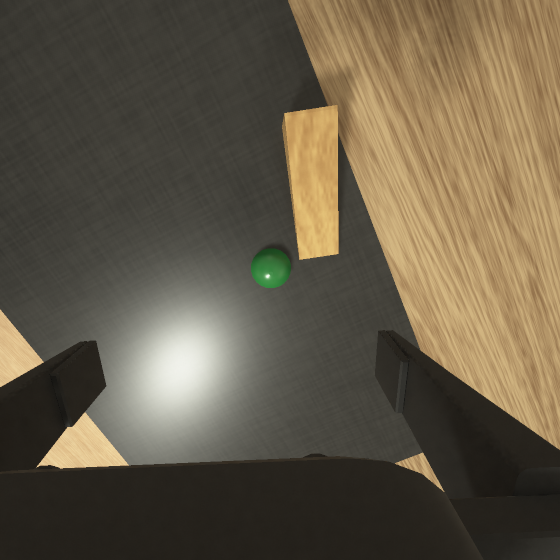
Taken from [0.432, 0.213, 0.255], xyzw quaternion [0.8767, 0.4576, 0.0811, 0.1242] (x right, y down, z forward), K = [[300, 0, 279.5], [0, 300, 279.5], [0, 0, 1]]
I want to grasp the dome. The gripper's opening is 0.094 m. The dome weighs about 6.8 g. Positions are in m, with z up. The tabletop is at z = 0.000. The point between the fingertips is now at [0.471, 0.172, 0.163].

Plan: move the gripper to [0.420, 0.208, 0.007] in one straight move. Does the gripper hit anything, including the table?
Yes
